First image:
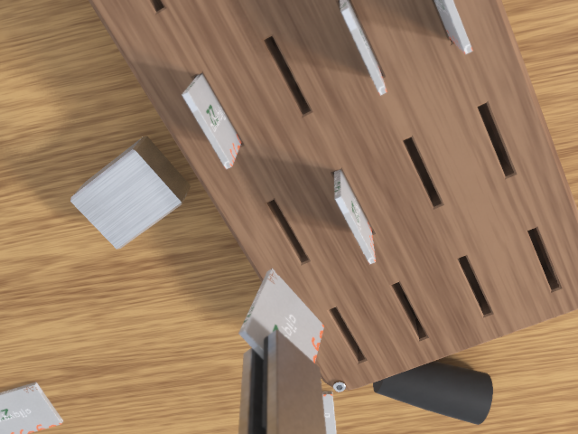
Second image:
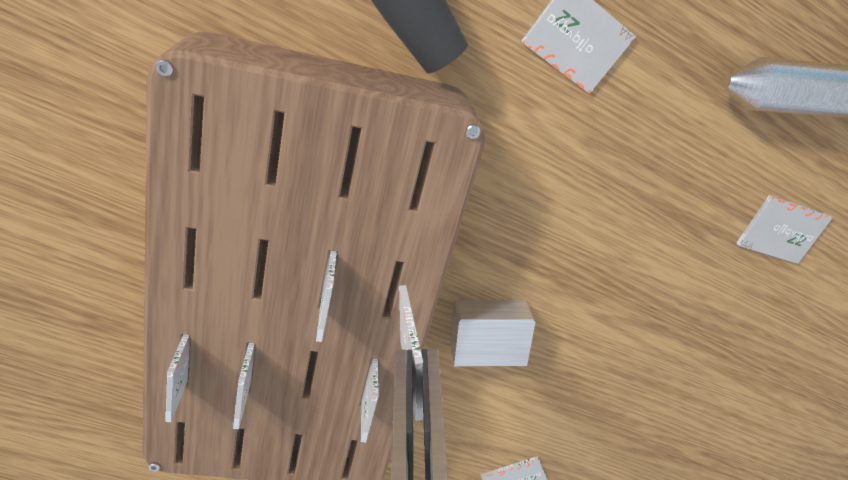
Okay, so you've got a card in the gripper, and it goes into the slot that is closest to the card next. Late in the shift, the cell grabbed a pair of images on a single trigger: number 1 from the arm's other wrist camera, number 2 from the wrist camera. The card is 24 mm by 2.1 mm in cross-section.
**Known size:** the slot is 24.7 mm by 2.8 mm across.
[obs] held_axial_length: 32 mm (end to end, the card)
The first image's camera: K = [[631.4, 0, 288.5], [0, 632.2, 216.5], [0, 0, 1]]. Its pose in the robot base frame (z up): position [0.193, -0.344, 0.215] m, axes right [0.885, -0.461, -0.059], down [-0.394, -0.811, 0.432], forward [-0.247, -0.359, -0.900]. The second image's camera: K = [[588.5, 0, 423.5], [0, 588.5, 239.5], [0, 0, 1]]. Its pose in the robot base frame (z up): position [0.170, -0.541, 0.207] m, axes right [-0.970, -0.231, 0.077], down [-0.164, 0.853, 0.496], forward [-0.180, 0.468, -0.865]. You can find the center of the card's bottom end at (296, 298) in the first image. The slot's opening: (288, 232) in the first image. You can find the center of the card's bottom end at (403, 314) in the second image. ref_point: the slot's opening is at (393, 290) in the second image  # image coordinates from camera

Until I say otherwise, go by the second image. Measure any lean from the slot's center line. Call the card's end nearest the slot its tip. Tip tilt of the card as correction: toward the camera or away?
As correction, the tip should be tilted 6° away from the camera.

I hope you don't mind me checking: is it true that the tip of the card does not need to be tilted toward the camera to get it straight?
Yes

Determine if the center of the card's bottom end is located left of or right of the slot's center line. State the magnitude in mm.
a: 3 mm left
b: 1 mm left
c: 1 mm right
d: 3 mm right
d

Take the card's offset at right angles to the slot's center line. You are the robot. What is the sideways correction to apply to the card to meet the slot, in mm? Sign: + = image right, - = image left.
-3 mm

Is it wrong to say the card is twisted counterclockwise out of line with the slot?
No

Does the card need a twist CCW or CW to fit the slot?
It needs a 14° twist CW.

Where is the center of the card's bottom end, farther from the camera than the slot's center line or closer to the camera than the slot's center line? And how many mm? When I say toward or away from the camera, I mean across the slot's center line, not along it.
closer, 9 mm

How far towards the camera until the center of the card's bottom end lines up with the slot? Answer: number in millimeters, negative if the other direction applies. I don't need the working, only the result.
-9

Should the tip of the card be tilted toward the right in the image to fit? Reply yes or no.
yes

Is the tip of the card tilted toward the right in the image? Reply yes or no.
no
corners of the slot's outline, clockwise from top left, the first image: (266, 203), (274, 200), (308, 260), (301, 263)
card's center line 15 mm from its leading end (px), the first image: (286, 327)
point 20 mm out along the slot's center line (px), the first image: (283, 263)
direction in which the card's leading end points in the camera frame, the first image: [0.20, -0.41, 0.89]
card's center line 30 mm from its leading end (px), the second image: (418, 387)
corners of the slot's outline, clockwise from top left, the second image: (396, 262), (404, 263), (389, 318), (382, 317)
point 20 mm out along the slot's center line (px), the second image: (394, 325)
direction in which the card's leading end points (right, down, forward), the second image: [-0.17, -0.58, 0.80]
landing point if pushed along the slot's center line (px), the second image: (399, 269)
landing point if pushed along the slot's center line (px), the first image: (300, 255)

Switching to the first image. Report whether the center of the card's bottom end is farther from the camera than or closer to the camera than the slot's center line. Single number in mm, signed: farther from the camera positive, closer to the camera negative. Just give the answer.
8

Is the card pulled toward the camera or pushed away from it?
pushed
